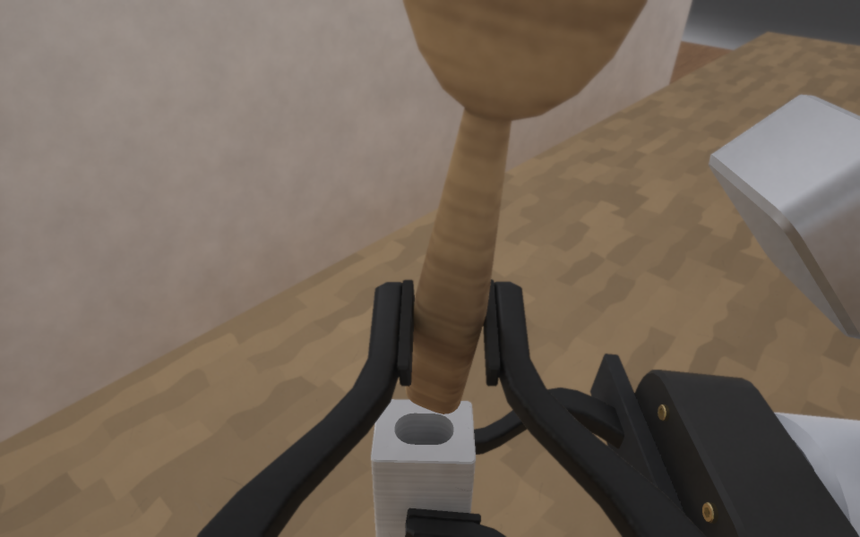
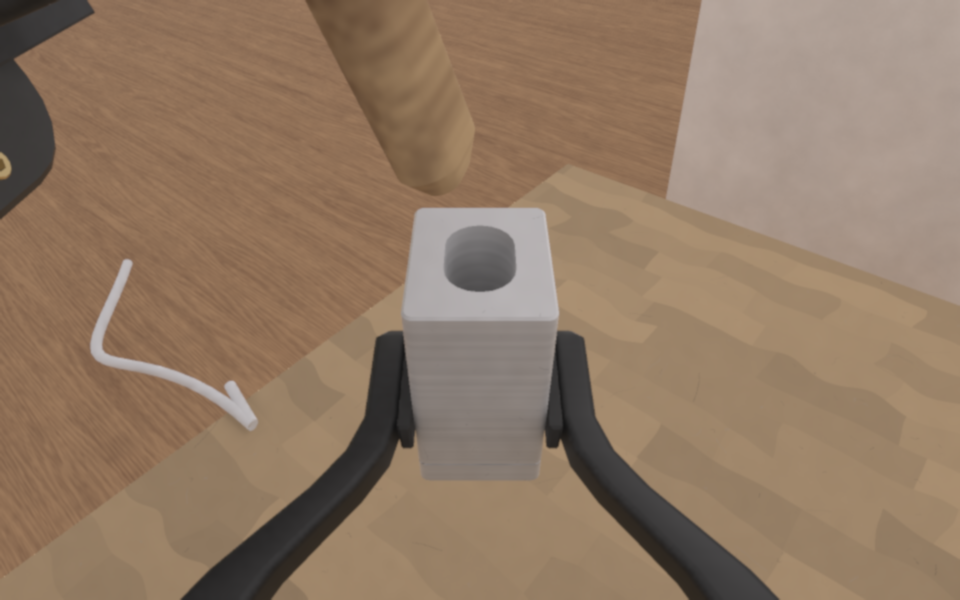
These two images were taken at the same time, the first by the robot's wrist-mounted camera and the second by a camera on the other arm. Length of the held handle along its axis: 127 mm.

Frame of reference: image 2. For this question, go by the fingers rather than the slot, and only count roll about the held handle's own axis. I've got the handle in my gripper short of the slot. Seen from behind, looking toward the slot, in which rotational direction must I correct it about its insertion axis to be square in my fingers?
Counter-clockwise
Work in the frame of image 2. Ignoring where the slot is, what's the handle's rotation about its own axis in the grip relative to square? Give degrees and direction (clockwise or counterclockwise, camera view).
20° clockwise
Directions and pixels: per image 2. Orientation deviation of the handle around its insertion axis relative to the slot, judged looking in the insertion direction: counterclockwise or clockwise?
clockwise
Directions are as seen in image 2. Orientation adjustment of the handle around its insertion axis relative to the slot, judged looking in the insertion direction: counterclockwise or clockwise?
counterclockwise
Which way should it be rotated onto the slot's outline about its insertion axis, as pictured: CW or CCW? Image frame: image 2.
CCW
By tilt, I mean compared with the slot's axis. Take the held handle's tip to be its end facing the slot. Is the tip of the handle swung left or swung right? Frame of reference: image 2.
It's swung right.
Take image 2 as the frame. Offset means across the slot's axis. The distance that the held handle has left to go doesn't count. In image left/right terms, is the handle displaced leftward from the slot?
Yes
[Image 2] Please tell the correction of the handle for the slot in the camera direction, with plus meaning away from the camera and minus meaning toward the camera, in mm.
+1.7 mm
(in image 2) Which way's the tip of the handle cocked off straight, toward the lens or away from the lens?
Away
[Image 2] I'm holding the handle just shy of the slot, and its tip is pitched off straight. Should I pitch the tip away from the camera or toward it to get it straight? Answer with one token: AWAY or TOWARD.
TOWARD
